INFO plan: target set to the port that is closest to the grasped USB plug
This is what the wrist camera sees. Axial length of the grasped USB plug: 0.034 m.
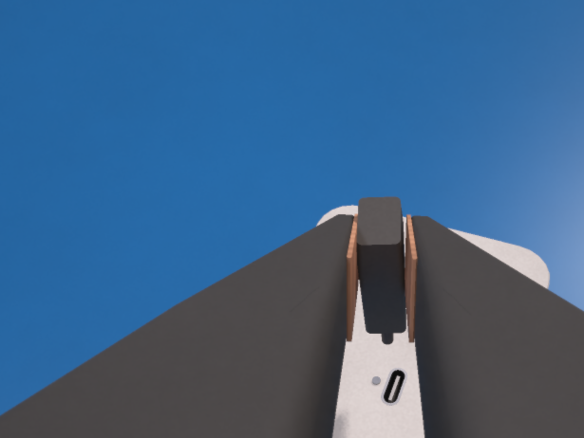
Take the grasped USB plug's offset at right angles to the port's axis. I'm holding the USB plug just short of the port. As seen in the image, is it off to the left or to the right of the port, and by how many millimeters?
To the left, 2.0 mm
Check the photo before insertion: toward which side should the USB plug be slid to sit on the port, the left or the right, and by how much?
The right, 2.0 mm
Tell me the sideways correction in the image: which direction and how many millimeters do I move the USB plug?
Right, 2.0 mm
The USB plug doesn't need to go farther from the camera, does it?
No, it doesn't.
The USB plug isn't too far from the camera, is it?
Yes, it is.
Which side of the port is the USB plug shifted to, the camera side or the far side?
The far side, 4.1 mm.
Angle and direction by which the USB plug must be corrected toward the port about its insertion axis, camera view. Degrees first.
17.7° clockwise
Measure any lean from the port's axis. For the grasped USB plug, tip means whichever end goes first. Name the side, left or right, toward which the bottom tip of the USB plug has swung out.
right
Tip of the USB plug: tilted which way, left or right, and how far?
3.7° to the right
